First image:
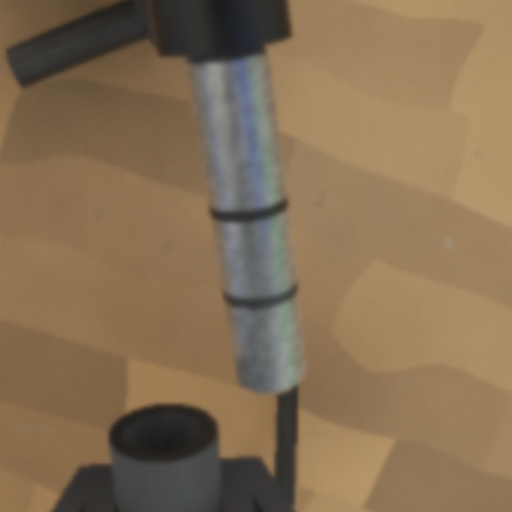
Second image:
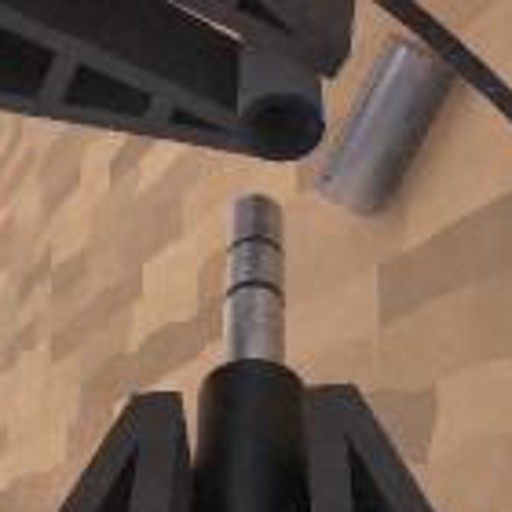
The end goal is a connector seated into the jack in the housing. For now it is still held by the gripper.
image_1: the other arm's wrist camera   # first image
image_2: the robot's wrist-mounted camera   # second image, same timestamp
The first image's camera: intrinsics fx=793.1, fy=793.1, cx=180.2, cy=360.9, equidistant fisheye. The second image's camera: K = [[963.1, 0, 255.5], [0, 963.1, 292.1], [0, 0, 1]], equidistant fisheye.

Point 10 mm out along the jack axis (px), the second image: (282, 185)
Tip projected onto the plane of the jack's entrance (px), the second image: (255, 192)
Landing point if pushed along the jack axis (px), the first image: (272, 414)
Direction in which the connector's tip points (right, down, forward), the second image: [0.01, -0.65, 0.76]
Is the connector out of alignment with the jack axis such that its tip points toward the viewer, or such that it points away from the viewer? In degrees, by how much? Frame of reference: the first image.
Away, 3 deg
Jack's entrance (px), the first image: (163, 431)
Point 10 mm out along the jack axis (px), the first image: (153, 330)
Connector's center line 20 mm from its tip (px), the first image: (243, 167)
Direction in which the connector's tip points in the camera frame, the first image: [0.16, 0.85, 0.50]
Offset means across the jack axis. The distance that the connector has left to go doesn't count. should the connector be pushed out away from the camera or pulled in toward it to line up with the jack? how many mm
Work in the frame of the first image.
pulled in toward the camera, 2.0 mm
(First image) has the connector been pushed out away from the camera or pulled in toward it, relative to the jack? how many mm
pushed out away from the camera, 2.0 mm
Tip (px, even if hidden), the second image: (255, 211)
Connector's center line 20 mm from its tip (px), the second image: (253, 325)
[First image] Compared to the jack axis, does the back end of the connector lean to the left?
Yes
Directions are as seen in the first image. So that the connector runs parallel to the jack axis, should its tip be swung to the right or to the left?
Left
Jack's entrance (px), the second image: (281, 128)
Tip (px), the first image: (271, 381)
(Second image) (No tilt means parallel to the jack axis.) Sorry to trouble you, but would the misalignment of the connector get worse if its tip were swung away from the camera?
Yes
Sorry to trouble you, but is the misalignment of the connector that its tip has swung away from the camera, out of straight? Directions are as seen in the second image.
Yes
